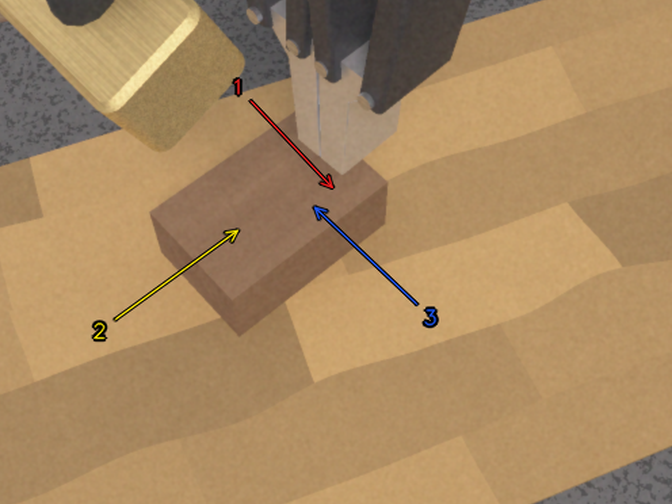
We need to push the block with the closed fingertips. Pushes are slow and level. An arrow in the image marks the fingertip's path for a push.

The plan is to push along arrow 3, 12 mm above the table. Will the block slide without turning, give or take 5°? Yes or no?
No
